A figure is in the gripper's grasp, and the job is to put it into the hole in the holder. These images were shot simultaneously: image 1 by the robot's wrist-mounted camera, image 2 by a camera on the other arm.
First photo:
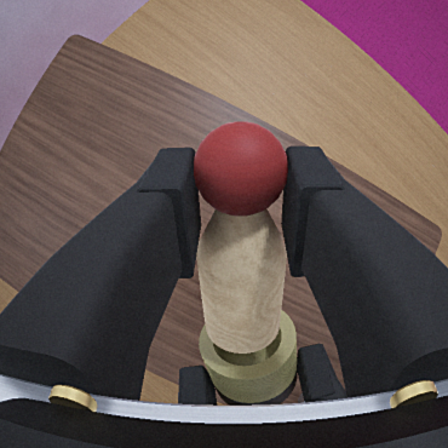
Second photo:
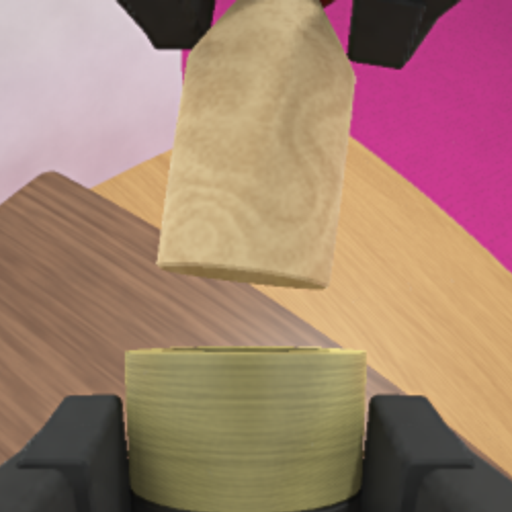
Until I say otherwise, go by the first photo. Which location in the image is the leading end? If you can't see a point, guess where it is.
[242, 323]

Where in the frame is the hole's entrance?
[246, 336]

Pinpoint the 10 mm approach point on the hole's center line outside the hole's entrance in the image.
[243, 321]

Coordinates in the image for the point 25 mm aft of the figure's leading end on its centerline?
[241, 276]

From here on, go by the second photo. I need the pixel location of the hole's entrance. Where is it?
[245, 348]

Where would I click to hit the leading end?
[242, 277]

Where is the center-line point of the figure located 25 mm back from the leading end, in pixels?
[262, 132]

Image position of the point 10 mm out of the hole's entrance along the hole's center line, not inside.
[245, 289]

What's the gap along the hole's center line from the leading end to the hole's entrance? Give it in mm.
12 mm

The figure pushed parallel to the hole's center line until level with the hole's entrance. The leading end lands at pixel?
[242, 349]

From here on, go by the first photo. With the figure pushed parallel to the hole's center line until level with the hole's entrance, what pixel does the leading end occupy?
[246, 341]

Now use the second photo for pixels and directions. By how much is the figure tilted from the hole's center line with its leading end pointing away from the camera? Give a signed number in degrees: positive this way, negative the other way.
1.3

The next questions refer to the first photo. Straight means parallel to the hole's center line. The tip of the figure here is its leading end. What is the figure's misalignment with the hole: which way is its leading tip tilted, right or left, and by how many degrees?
Left, 7.1 degrees
